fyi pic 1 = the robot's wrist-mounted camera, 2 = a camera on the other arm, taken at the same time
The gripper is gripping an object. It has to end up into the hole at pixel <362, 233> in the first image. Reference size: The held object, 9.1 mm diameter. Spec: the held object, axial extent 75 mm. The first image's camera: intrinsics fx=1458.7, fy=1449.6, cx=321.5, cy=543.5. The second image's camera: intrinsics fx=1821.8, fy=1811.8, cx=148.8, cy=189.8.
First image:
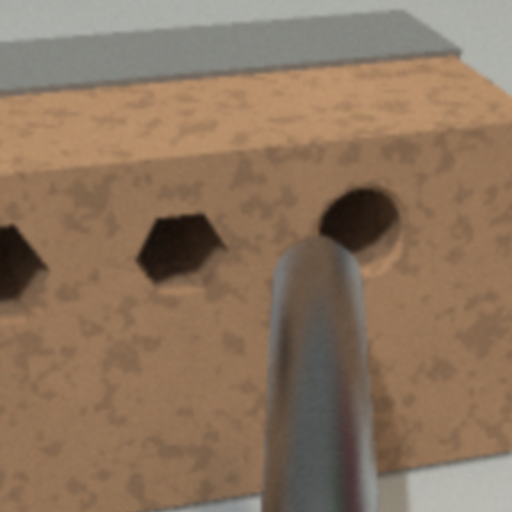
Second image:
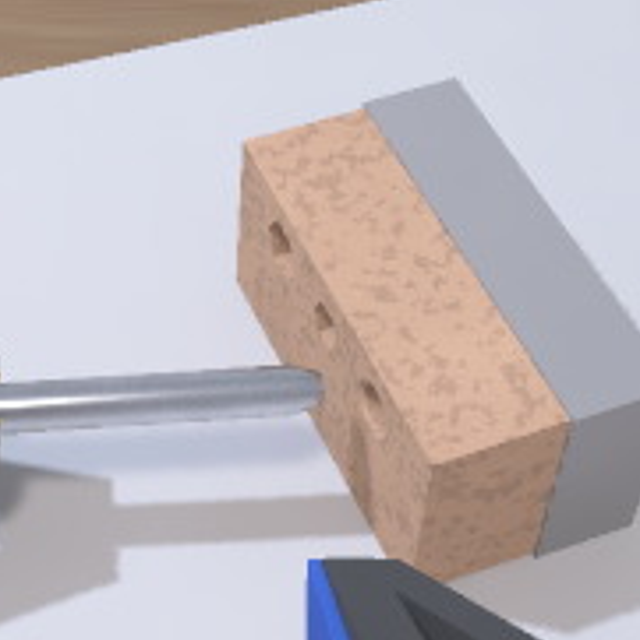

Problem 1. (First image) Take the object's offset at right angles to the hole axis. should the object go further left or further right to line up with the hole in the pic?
further right

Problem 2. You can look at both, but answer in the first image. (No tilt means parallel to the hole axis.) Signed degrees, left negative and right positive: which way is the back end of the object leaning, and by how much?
-17.1°

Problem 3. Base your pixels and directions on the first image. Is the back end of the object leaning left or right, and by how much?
Left, 17.1°

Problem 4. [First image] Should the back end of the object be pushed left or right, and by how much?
Right, 17.1°
